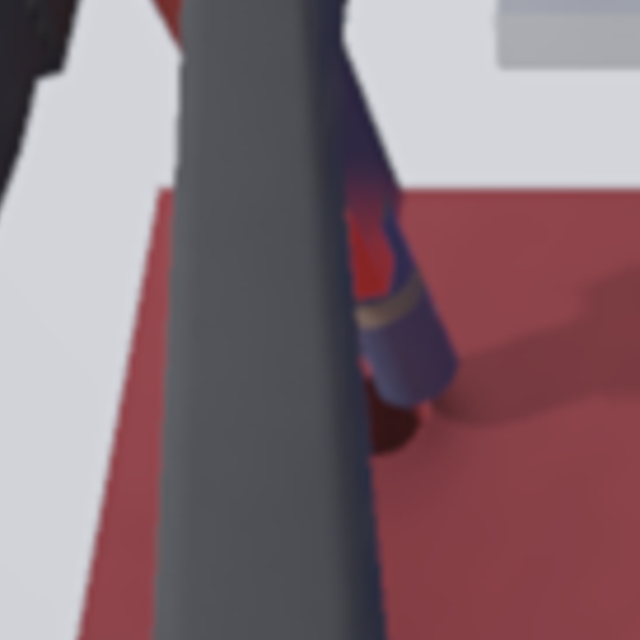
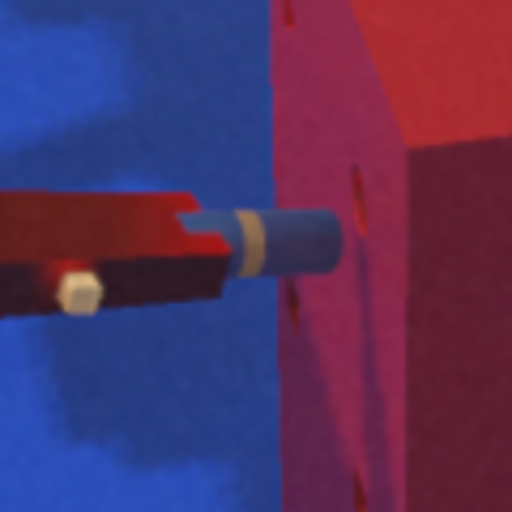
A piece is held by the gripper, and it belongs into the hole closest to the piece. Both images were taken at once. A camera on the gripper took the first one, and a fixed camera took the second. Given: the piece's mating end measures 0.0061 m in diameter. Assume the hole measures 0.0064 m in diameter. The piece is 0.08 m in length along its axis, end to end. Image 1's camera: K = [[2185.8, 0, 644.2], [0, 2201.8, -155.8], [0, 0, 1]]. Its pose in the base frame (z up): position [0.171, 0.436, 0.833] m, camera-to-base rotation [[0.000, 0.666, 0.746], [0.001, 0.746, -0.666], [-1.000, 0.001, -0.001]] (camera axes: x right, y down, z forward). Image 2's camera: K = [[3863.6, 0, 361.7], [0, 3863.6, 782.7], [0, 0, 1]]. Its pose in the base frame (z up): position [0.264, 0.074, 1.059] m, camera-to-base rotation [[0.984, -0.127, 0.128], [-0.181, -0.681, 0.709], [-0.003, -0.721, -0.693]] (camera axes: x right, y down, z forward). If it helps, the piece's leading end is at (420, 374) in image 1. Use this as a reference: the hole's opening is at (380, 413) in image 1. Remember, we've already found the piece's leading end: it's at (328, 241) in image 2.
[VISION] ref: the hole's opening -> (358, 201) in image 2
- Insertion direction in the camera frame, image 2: [0.98, -0.15, 0.15]
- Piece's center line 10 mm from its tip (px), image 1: (374, 275)
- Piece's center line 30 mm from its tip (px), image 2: (29, 252)
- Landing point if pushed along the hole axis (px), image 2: (362, 236)
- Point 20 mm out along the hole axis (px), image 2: (143, 229)

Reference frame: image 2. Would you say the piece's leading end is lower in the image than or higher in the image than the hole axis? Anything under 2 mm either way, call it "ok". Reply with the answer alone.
Lower

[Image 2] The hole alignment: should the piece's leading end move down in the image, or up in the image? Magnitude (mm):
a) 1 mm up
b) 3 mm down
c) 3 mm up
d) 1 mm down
c
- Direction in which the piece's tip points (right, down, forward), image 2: [0.87, -0.10, 0.48]
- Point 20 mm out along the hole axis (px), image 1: (353, 258)

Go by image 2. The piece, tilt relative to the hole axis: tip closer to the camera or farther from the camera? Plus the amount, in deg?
Farther, 19°
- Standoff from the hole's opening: 3 mm

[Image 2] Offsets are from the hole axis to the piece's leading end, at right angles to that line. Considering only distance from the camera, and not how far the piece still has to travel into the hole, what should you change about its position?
Move it closer to the camera

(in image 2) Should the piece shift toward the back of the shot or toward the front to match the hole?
Toward the front
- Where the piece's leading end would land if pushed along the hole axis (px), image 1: (423, 397)
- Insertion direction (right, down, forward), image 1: [0.00, 0.69, 0.72]
